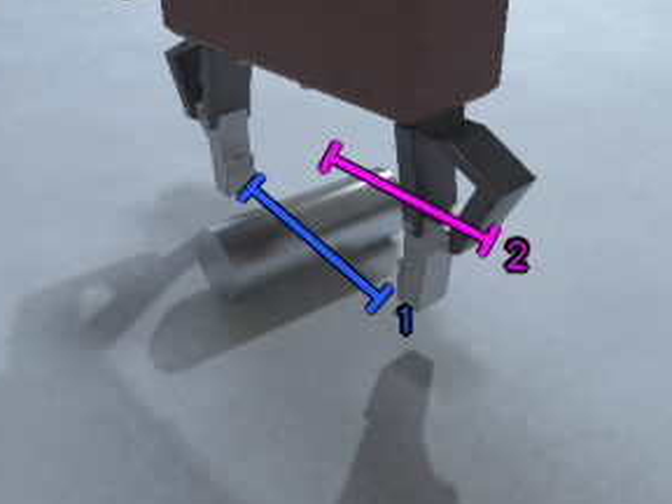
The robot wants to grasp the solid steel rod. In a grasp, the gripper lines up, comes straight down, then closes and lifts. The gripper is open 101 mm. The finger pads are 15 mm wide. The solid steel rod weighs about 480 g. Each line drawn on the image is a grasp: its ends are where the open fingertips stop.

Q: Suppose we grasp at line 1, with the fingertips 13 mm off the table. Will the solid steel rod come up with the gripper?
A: Yes.
